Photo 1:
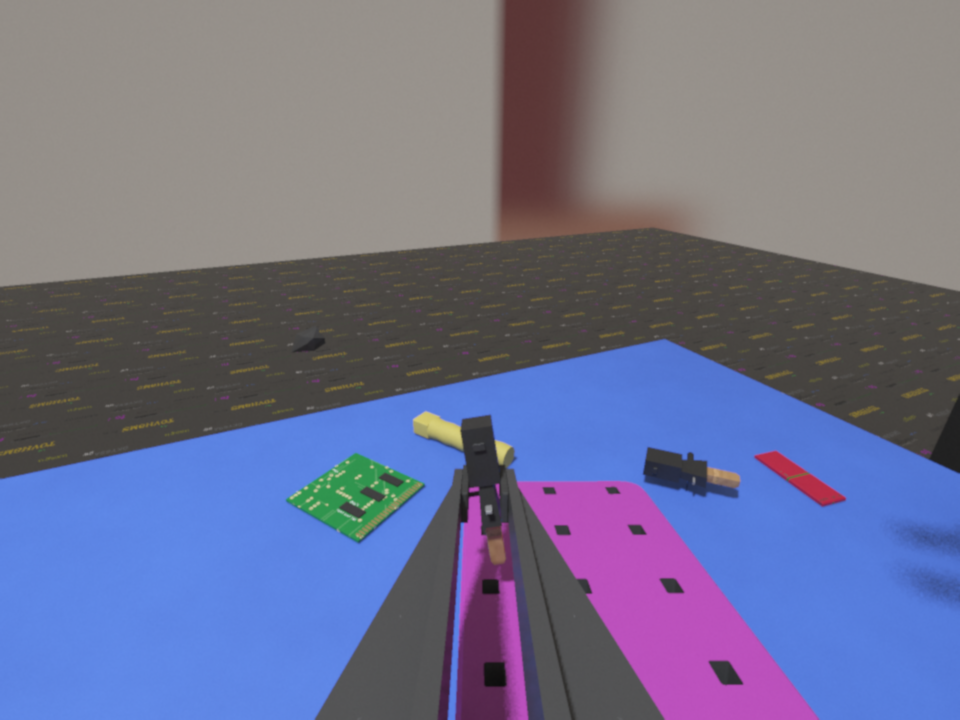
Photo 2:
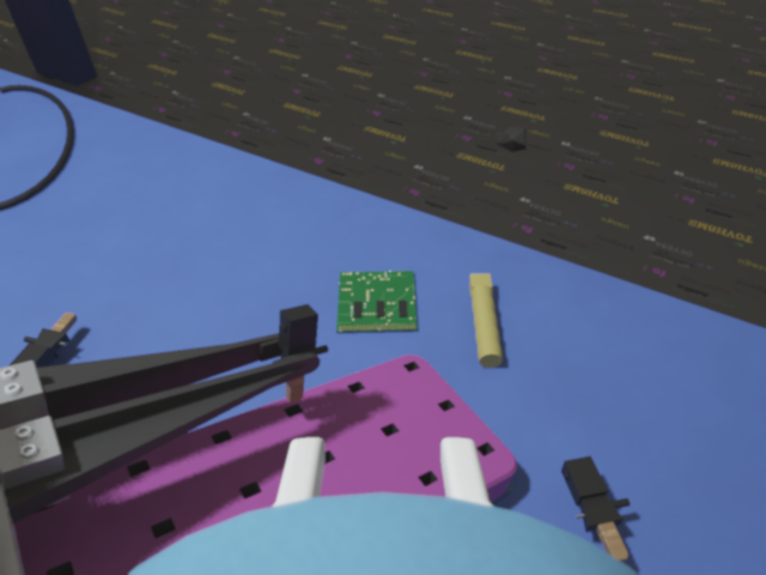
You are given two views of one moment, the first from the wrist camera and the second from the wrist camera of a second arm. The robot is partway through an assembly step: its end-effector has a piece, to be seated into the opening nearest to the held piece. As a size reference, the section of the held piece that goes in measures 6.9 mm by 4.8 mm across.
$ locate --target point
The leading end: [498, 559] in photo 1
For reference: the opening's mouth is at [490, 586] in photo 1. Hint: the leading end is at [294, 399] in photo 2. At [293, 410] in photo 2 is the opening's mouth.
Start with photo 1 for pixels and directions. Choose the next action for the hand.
Swing the piece's tail end 9 degrees right, pivoting on its leading end. Move the piece 2.6 mm left and 2.0 mm away from the camera. Then slide it straight in.
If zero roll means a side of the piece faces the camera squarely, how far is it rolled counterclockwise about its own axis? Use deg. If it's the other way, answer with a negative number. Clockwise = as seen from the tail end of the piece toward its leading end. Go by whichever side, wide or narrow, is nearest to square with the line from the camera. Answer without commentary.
-3
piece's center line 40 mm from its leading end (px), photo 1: [479, 440]
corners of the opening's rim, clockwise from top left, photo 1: [481, 579], [498, 579], [500, 594], [482, 594]
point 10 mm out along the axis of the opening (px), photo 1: [490, 559]
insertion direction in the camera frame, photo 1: [0.00, 0.98, 0.18]
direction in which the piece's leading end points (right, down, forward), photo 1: [0.16, 0.98, 0.14]
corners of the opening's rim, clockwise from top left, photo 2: [283, 409], [298, 403], [303, 411], [288, 417]
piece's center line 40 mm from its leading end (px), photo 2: [298, 324]
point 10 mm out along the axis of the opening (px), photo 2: [295, 395]
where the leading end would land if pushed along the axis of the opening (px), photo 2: [292, 415]
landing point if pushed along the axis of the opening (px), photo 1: [498, 590]
